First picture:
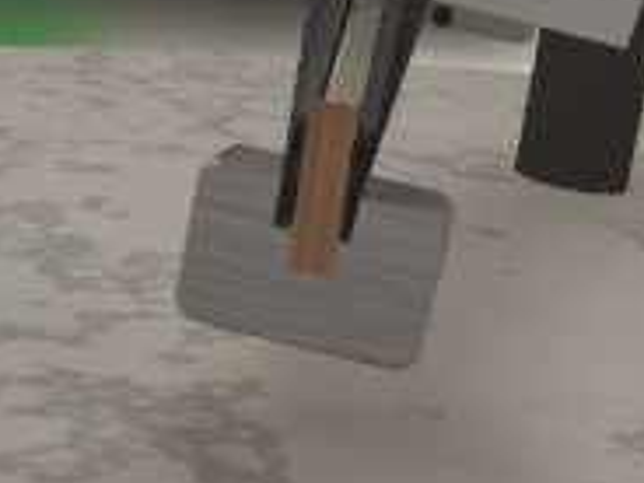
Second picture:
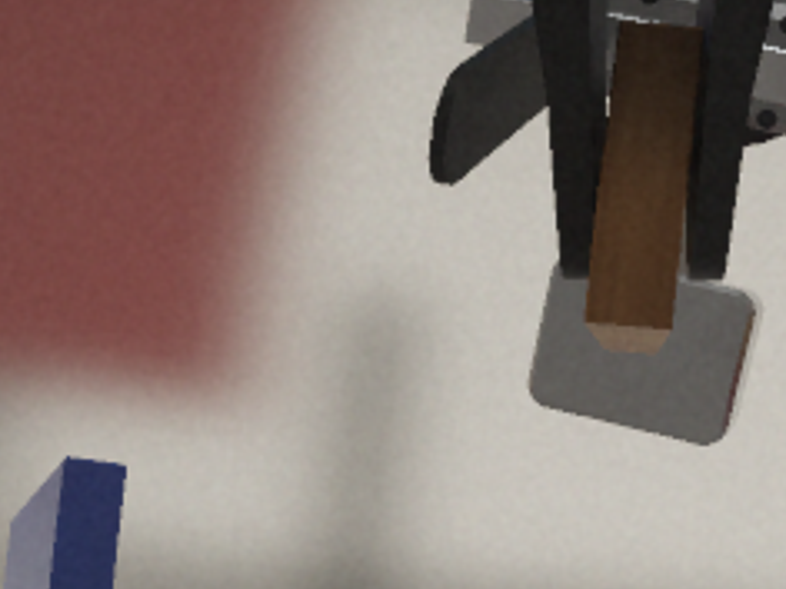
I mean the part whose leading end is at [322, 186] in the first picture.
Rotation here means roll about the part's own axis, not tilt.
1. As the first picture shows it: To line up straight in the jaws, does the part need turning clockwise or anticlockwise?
Clockwise
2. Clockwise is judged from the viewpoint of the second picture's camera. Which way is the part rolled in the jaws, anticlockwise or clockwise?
Clockwise
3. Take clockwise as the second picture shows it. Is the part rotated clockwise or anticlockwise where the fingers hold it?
Clockwise
